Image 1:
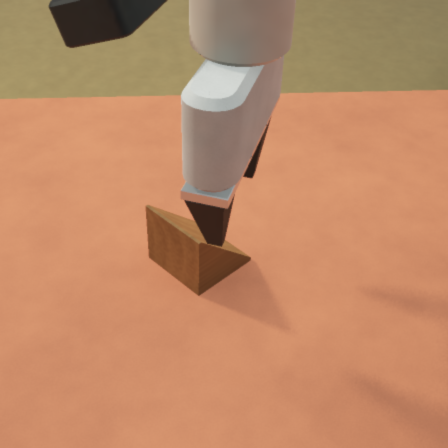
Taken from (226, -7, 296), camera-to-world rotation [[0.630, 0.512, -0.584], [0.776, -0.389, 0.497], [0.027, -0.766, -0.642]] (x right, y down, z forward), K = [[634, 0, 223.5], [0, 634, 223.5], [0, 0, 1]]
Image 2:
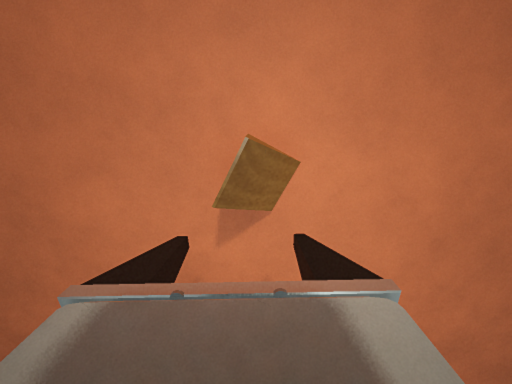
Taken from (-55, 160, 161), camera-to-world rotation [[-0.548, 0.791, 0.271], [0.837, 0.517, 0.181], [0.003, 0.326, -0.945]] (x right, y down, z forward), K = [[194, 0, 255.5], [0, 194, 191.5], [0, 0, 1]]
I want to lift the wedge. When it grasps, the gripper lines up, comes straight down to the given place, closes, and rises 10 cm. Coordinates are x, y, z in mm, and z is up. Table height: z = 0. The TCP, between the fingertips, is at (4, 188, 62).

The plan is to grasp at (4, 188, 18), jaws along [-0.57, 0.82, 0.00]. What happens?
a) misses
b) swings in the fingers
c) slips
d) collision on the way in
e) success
c
